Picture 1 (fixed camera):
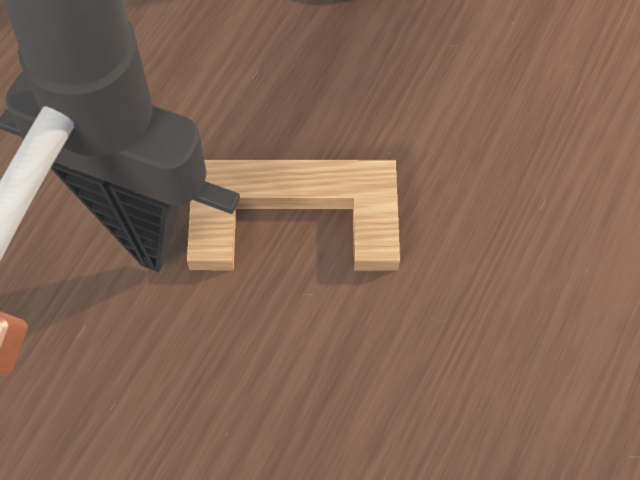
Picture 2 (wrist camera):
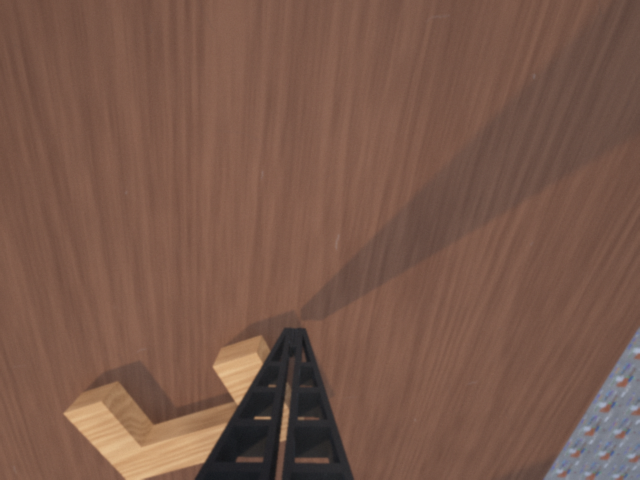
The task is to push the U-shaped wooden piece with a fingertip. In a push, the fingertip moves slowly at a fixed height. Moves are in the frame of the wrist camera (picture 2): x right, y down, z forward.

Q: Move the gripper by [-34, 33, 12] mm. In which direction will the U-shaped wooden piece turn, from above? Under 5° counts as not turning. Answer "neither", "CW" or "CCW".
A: neither
